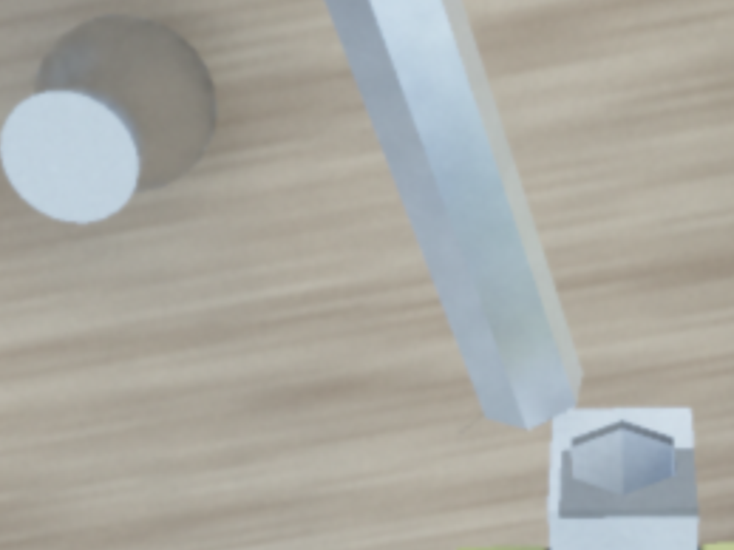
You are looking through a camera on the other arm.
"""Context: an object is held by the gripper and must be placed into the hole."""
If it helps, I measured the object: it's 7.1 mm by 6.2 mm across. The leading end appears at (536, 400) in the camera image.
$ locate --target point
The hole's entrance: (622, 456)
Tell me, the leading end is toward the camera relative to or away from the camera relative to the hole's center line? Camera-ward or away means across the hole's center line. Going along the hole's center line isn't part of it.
Away

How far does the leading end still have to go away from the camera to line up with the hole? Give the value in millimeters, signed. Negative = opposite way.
-5.3

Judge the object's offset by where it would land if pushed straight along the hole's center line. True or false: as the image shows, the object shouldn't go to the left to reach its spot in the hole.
True

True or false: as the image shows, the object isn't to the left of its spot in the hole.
False

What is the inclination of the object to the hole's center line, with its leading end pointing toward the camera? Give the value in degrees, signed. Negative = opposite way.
1

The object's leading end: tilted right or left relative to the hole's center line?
Right

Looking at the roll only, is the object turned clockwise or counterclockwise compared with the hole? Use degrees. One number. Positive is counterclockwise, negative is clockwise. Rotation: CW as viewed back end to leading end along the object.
-6

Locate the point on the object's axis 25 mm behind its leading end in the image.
(411, 48)

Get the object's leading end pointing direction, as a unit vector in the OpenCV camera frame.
[0.25, 0.77, 0.59]

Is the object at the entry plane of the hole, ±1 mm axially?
Yes

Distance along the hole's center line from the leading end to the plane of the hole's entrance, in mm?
0.8 mm

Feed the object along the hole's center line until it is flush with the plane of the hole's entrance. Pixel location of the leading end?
(537, 410)

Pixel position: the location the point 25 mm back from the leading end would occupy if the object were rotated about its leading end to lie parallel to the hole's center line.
(514, 35)
